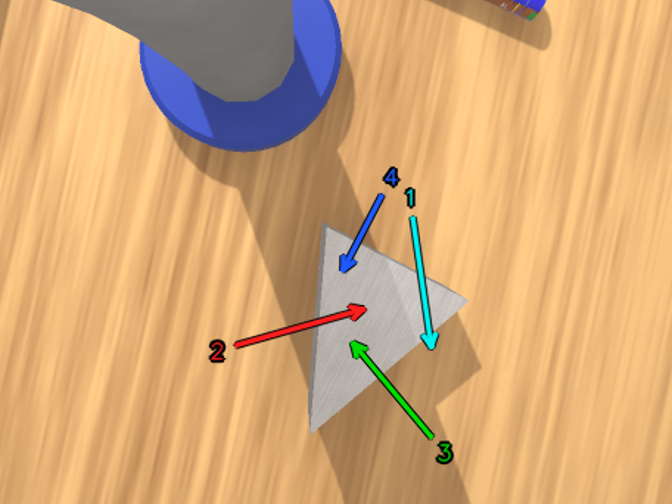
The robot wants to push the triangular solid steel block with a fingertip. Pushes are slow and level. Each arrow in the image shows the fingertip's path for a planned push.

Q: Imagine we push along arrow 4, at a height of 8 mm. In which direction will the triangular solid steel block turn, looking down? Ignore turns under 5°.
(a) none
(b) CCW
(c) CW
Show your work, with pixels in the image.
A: The push goes from [381, 196] to [343, 269].
In the image, it goes mostly down.
The center of mass is at [363, 311]. Projected to the push's height, it's at [360, 307].
The push's line passes left of the center of mass.
Pushing down, left of the center of mass, turns it counterclockwise.
Answer: b
